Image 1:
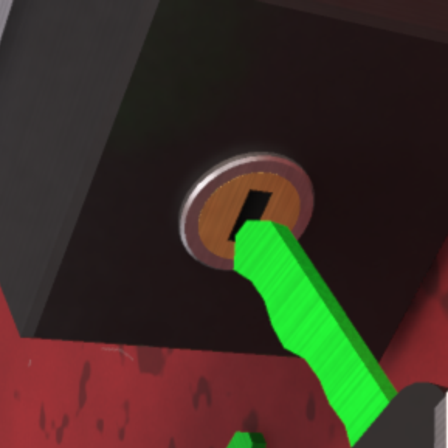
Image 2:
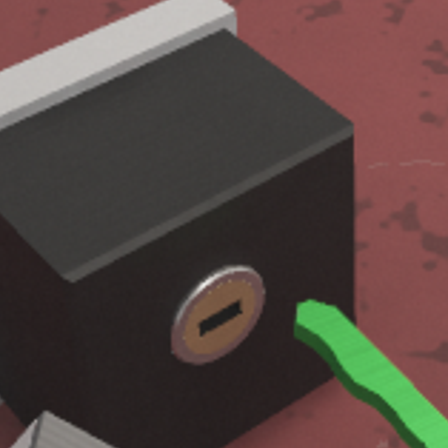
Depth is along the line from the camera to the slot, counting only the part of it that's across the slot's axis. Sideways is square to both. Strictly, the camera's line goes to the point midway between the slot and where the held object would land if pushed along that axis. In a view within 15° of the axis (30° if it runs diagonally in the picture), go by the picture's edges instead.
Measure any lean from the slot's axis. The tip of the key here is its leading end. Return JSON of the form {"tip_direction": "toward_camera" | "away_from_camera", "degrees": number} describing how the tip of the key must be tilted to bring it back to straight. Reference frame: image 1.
{"tip_direction": "away_from_camera", "degrees": 5}
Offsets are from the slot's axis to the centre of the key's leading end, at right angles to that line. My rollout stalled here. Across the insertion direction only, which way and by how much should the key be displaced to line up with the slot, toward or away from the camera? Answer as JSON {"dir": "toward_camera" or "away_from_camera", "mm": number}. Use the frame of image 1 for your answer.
{"dir": "away_from_camera", "mm": 10}
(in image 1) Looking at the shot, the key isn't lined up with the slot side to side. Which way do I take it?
Right
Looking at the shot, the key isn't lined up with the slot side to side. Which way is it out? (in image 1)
Left
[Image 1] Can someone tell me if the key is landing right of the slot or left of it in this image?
It's landing left of it.
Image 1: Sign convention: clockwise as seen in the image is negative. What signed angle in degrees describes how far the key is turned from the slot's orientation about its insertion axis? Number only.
-14
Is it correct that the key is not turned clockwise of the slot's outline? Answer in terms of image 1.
No
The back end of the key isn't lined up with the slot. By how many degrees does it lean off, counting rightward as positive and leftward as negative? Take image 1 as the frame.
+3°
